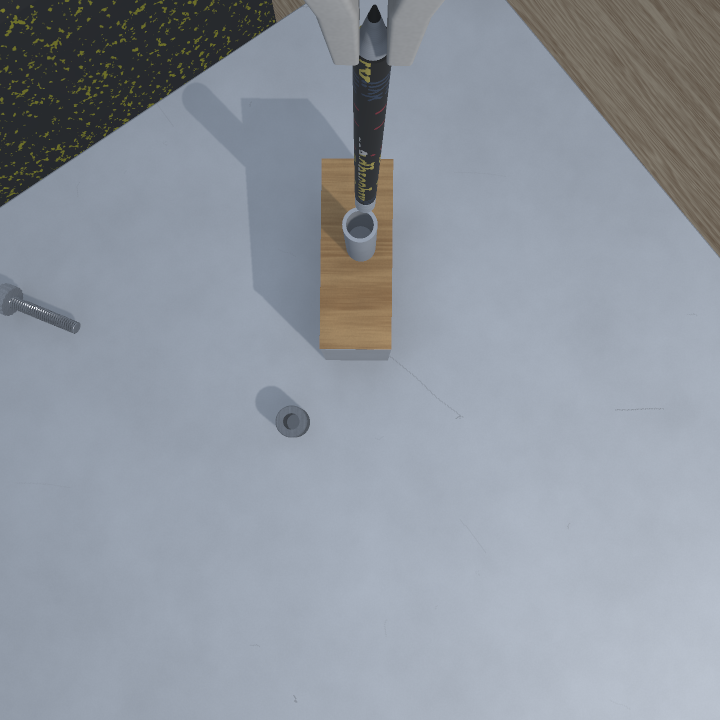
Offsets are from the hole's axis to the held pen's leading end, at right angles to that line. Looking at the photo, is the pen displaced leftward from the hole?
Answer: No
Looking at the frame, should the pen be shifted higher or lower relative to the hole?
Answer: Lower
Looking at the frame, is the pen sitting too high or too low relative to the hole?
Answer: Too high
